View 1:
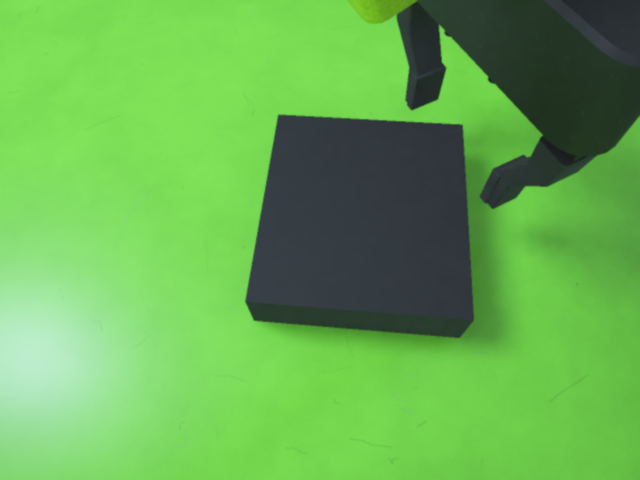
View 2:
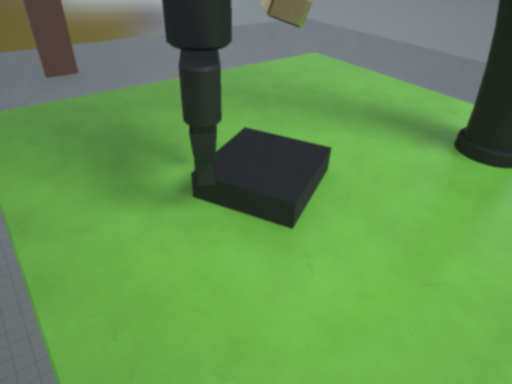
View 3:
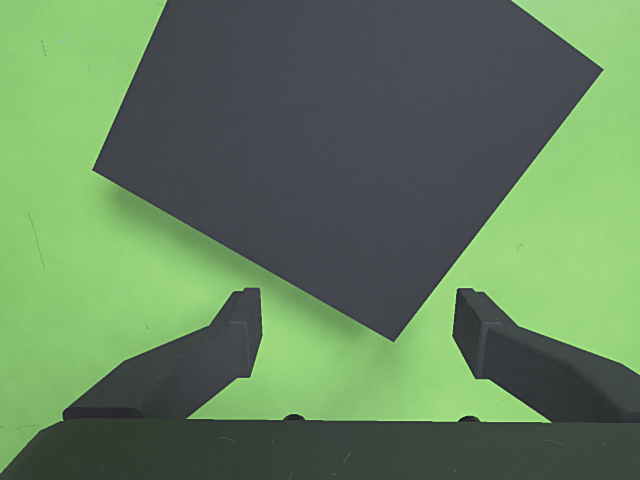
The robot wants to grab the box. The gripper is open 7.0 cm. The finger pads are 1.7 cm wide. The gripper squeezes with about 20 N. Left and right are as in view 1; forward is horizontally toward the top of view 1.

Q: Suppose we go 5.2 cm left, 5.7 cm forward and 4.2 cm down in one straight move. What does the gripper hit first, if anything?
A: The box
